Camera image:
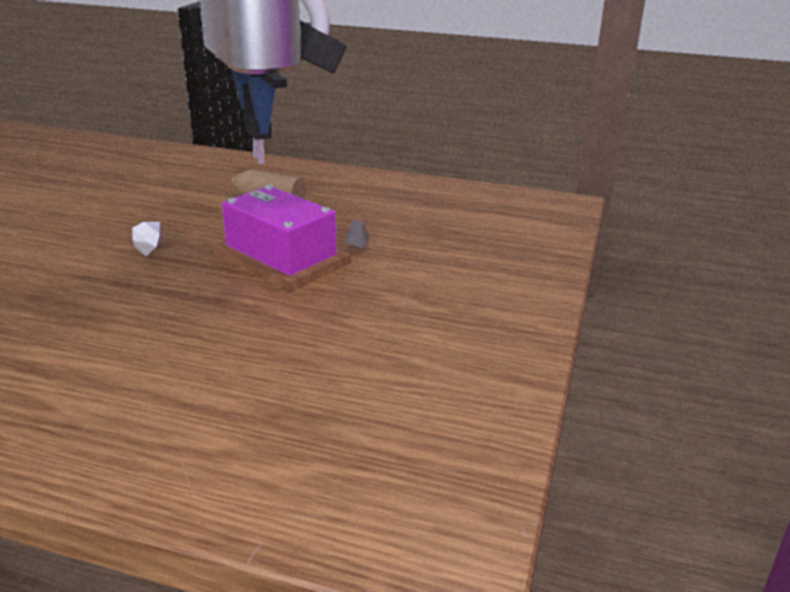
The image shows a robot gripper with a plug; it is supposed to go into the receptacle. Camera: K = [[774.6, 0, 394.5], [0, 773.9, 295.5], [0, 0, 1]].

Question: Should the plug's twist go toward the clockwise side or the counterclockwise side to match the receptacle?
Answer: counterclockwise
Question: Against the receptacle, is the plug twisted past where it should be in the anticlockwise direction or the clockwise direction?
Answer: clockwise
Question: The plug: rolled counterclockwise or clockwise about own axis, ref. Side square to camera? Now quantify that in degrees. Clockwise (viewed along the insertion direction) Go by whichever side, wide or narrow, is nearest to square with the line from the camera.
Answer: Unclear from this view: probably between 9° counterclockwise and 37° counterclockwise. A closer look or another angle would help.
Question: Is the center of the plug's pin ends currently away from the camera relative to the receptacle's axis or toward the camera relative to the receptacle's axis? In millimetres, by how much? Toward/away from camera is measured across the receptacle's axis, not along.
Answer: Can't tell exactly from this view: somewhere between 2 mm toward and 9 mm away. I'd look again from closer, or from another side.
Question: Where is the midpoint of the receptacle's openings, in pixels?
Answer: [262, 195]
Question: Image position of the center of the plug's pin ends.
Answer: [258, 160]
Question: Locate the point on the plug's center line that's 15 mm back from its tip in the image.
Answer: [258, 141]
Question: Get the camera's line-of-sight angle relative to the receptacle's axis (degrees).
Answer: 68
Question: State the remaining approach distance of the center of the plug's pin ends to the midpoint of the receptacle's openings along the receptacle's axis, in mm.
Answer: 29 mm
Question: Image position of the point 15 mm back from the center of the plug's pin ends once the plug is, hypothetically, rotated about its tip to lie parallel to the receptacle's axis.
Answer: [257, 141]
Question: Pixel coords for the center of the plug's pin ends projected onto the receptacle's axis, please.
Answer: [259, 160]
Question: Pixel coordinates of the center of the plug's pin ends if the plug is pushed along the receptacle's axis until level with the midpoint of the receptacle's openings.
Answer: [261, 195]
